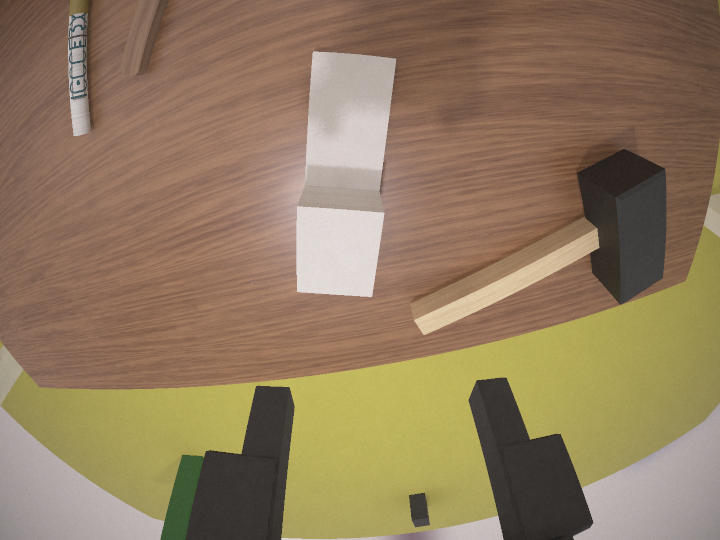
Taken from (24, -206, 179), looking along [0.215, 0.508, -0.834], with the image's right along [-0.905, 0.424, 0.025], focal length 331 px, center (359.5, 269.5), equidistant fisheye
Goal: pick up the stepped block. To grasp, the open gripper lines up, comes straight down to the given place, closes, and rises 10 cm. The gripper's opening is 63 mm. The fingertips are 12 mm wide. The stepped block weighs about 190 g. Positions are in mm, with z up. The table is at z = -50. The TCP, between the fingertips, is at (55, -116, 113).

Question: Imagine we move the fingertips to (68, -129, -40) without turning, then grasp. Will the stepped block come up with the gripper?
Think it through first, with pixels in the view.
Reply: Open fingertips: (297, 205) and (386, 204)
Their height above the table: 10 mm
Way in: clear.
The fingers overlap it by 39 mm from their tips.
Width at the pads: 52 mm
Once gripped, the pads press on it about 5° from head-on.
Weight: about 190 g
Center of mass: (340, 211), 1 mm horizontally from the middle of where it's gripped
The pads can hold that.
Answer: Yes

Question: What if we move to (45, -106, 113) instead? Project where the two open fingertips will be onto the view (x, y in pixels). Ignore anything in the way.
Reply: (332, 404) and (501, 393)

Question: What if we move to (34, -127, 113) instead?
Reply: (332, 362) and (524, 351)
